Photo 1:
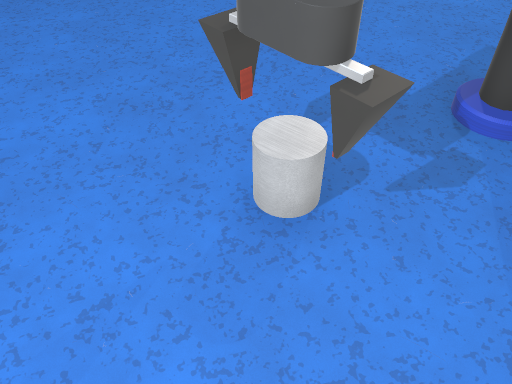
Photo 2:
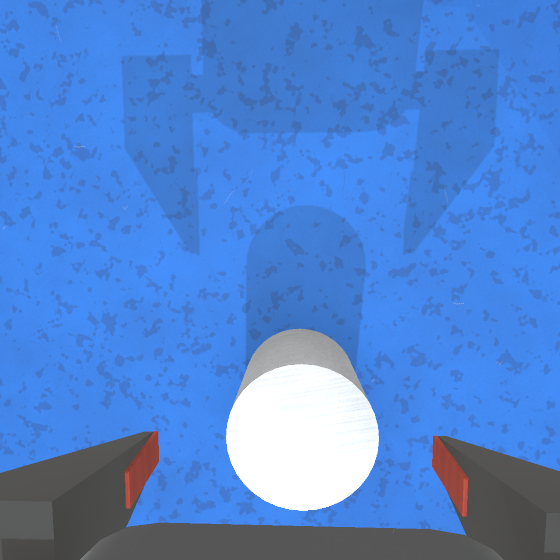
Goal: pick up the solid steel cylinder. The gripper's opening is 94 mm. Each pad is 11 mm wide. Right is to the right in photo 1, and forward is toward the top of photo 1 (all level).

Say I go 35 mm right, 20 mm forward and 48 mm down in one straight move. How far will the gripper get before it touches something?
All the way
